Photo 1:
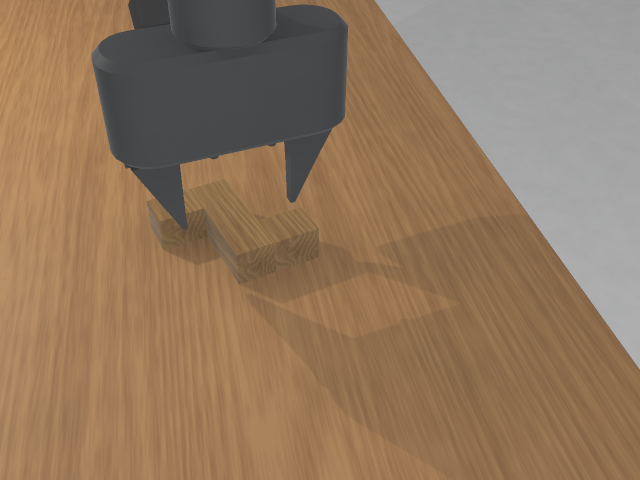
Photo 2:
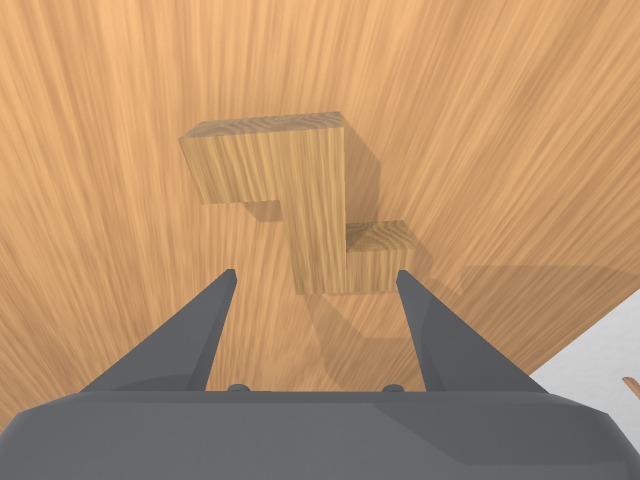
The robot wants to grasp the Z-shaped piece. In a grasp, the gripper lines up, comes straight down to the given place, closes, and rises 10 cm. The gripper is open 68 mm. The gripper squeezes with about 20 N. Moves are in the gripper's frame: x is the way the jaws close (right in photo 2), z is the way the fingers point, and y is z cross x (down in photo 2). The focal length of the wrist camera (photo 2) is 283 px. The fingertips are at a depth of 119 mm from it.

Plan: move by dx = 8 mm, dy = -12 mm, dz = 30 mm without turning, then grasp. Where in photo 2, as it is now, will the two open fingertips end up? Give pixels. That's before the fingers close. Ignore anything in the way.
(263, 214) and (405, 215)

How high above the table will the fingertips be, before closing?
6 mm

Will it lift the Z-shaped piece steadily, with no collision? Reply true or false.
true

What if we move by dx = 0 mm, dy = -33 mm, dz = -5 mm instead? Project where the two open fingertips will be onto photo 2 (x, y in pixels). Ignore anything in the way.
(216, 212) and (417, 213)

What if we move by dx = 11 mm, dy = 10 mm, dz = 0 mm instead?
(264, 292) and (417, 292)
